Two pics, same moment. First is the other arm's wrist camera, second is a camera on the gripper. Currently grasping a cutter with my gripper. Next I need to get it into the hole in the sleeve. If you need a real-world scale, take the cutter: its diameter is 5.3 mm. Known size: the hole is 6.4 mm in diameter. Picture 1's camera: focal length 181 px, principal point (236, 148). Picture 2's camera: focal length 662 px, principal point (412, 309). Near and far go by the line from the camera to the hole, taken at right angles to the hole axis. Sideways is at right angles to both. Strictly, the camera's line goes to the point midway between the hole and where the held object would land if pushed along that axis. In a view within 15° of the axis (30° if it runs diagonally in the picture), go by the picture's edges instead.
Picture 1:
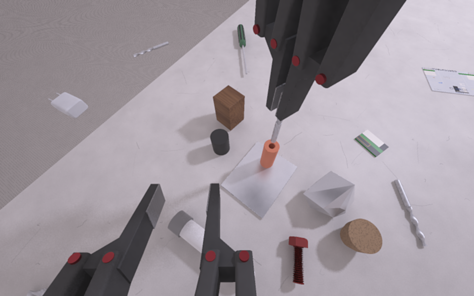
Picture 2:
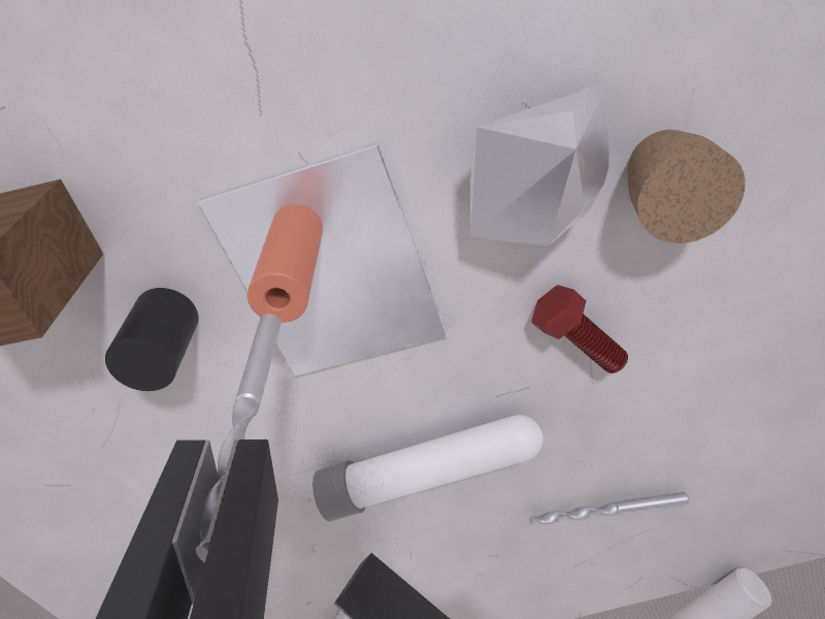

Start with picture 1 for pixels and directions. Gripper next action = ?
It's lined up and straight, so guide it straight in.
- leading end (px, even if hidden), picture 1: (273, 140)
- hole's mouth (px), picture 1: (271, 145)
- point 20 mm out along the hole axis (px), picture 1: (275, 135)
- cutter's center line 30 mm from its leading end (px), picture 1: (278, 122)
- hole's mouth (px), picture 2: (277, 299)
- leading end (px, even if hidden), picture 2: (270, 321)
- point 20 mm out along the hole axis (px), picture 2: (264, 346)
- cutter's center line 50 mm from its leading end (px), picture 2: (225, 480)
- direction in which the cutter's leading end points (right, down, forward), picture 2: [-0.01, -0.58, 0.81]
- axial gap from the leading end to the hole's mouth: 10 mm
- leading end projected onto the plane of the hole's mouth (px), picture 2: (276, 299)
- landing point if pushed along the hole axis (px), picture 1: (271, 145)
